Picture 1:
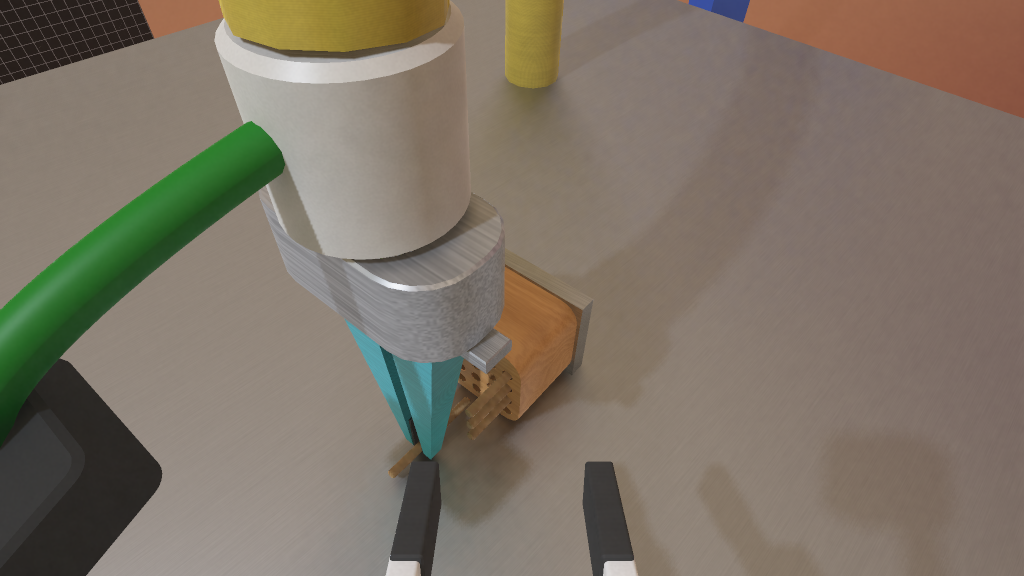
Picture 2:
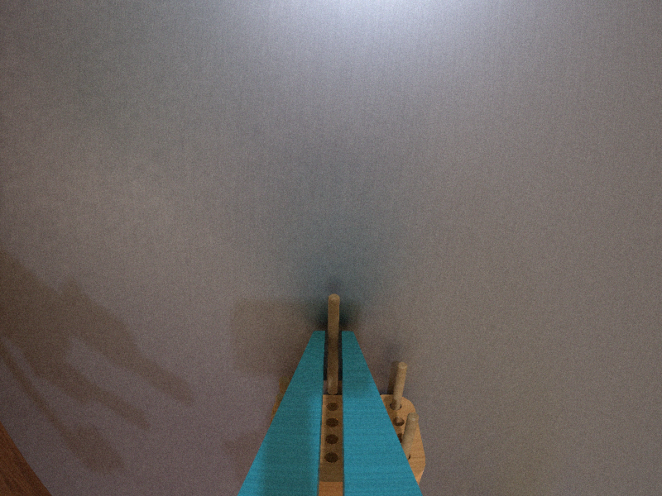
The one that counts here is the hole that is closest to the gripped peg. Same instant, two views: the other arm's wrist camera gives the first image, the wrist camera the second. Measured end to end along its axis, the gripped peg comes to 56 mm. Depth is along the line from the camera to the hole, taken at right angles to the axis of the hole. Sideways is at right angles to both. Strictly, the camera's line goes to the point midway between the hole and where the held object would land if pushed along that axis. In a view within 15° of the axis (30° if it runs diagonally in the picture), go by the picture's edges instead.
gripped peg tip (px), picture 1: (468, 399)
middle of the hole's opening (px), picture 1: (476, 388)
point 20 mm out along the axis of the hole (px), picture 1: (451, 412)
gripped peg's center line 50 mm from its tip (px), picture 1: (400, 466)
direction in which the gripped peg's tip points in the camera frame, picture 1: [0.63, -0.56, 0.54]
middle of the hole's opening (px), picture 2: (332, 406)
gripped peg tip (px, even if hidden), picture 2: (332, 392)
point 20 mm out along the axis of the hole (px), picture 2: (332, 377)
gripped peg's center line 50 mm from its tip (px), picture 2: (333, 308)
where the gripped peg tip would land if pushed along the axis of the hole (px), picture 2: (332, 401)
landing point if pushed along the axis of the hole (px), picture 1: (476, 391)
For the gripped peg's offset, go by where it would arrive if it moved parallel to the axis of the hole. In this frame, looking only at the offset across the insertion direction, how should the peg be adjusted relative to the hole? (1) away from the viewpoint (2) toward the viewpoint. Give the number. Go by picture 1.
2
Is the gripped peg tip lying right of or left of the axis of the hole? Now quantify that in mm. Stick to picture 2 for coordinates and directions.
left, 0.1 mm
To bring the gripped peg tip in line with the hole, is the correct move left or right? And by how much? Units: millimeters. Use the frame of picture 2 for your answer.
right, 0.1 mm
